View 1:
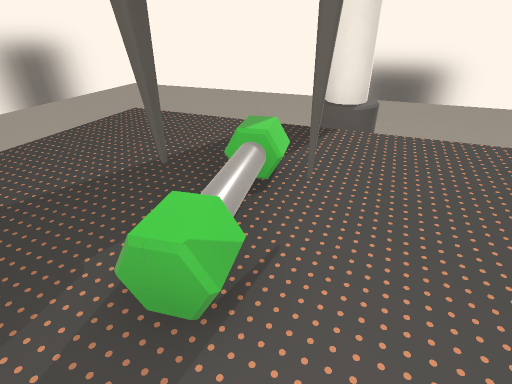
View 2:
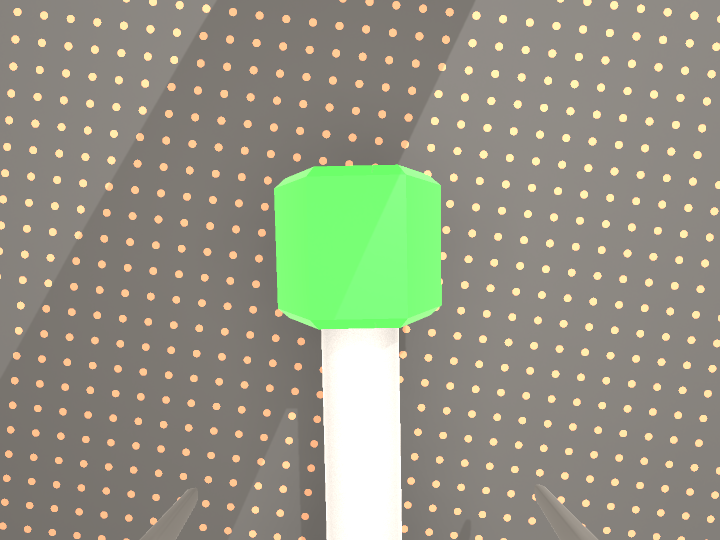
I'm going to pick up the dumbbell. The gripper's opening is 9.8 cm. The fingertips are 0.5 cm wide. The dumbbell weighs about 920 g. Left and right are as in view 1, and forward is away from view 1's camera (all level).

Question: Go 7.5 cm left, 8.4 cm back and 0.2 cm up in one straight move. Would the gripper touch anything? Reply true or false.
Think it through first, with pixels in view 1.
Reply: Path of the gripper's tip: (232, 169) to (36, 255)
Height above the table: 3.3 cm to 3.4 cm
After 7.0 cm, a finger hits the dumbbell at (223, 227).
Answer: true
